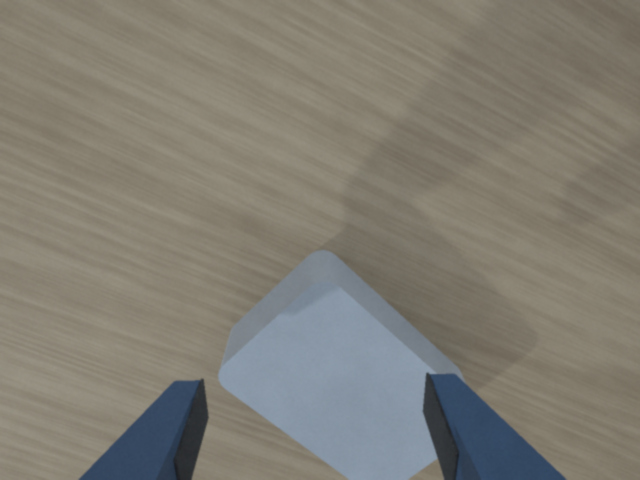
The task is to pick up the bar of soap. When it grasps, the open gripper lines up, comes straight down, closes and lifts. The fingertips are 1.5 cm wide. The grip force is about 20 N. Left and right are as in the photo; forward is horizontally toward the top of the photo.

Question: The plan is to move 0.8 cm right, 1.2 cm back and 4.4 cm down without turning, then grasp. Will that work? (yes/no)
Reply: no
